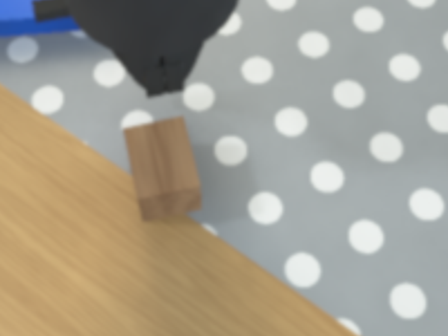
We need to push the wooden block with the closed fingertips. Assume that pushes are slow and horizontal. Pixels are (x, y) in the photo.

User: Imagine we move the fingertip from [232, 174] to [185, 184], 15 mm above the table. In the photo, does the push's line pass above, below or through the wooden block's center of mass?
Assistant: Below it

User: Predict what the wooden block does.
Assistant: It slides, and turns clockwise by about 35° (seen from above).
